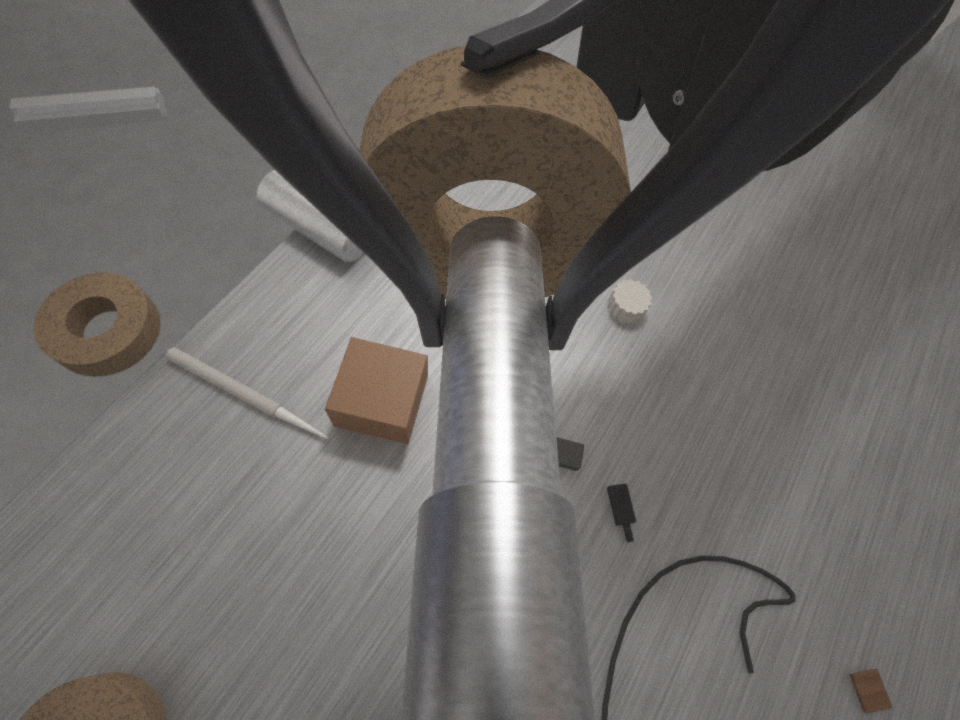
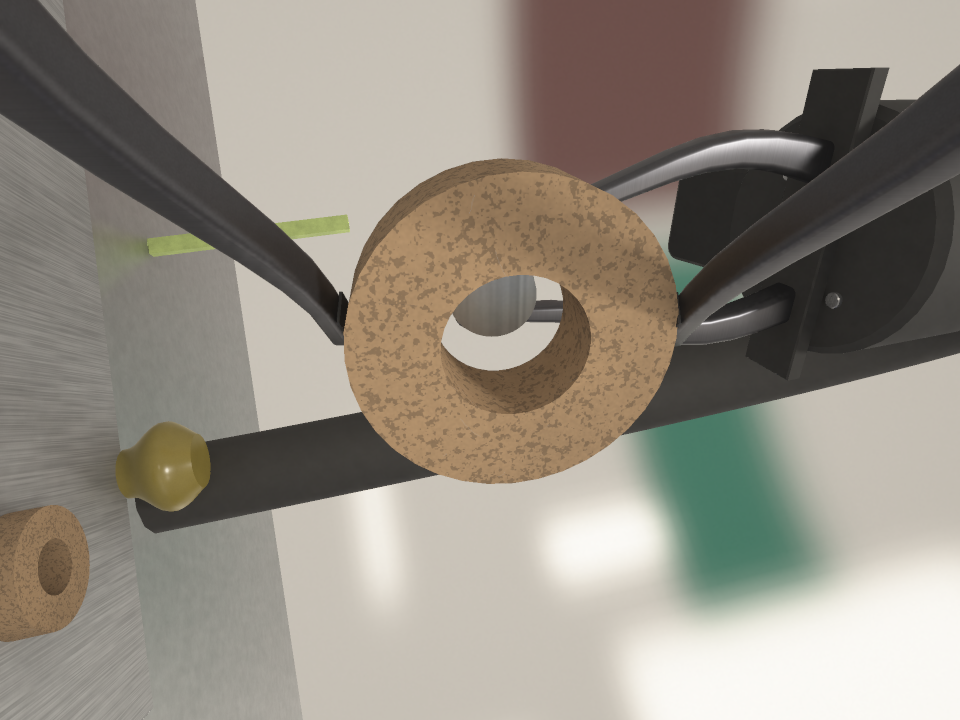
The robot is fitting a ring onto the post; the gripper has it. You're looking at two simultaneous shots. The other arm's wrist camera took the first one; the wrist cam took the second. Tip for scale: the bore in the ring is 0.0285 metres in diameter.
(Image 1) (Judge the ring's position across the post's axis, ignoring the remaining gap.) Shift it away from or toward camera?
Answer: Away
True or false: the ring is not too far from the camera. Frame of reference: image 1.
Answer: True
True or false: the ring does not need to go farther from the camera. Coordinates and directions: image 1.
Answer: False
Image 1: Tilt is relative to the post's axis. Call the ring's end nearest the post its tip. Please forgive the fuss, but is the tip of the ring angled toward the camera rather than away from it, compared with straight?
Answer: No
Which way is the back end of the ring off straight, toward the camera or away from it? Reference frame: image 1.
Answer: Toward the camera, by 9°.
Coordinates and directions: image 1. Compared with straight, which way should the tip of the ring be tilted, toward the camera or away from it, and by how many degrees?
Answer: Toward the camera, 9°
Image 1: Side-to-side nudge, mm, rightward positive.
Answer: 1.0 mm
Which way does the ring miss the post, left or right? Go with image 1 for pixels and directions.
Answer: left
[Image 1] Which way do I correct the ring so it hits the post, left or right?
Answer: right
